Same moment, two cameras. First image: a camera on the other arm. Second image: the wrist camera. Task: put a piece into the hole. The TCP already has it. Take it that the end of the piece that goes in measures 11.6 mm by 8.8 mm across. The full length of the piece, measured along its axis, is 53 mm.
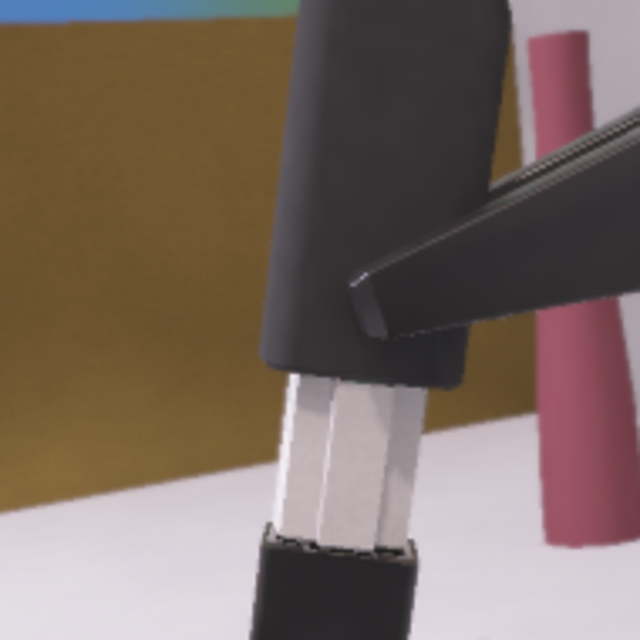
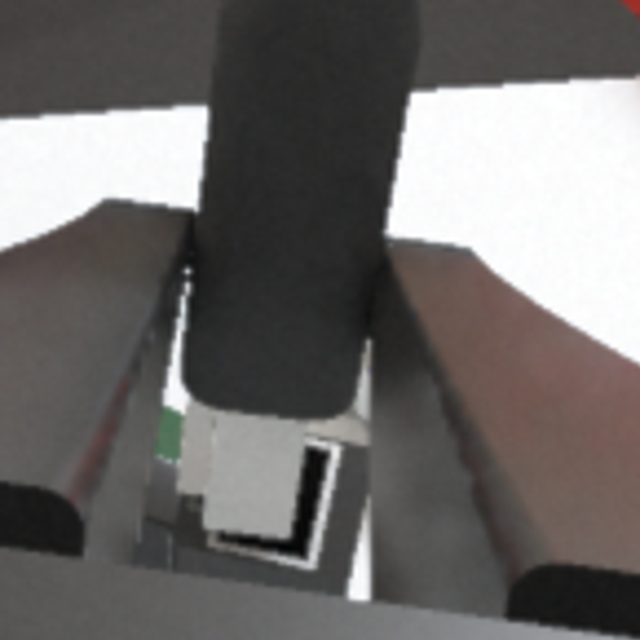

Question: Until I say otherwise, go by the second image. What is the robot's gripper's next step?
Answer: Twist the piece 7 degrees clockwise, as seen from its back end. Shift the piece 2.2 mm to the right. Then guide it straight in.
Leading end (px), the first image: (338, 537)
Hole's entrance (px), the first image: (340, 542)
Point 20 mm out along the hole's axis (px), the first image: (367, 327)
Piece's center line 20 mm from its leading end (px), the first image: (365, 319)
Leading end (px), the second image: (249, 479)
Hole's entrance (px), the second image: (275, 494)
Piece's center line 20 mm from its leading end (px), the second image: (277, 285)
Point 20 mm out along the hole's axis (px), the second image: (305, 301)
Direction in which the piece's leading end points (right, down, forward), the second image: [-0.07, 0.81, 0.58]
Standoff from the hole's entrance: 0.8 mm
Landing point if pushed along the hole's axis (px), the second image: (248, 486)
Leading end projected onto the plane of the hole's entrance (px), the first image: (337, 546)
